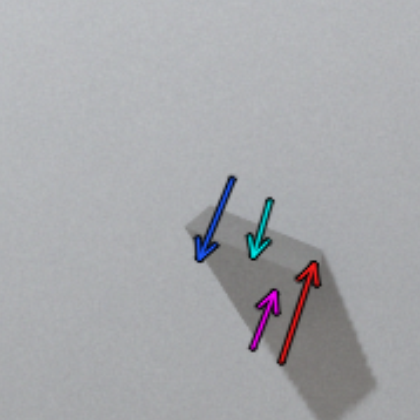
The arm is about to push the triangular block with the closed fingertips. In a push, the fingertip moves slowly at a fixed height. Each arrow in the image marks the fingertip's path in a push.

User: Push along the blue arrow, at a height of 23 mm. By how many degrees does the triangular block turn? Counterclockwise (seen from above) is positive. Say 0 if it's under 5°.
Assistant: 50
